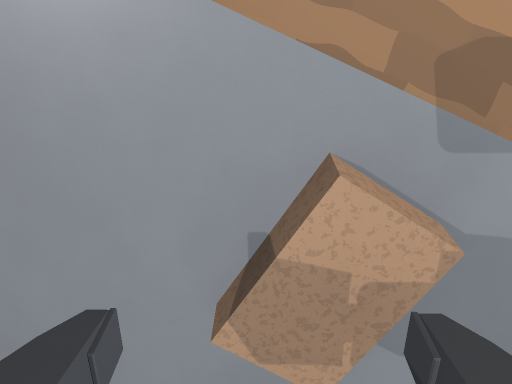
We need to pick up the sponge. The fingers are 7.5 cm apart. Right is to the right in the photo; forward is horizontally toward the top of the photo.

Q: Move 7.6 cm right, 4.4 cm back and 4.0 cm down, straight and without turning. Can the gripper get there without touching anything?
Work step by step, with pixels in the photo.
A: Path of the gripper's tip: (262, 330) to (459, 348)
Height above the table: 7.8 cm to 3.8 cm
Nothing is in the way.
Answer: Yes.

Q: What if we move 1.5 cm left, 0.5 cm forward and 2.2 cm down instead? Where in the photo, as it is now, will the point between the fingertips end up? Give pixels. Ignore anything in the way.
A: (214, 266)

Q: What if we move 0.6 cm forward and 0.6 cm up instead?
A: (262, 327)
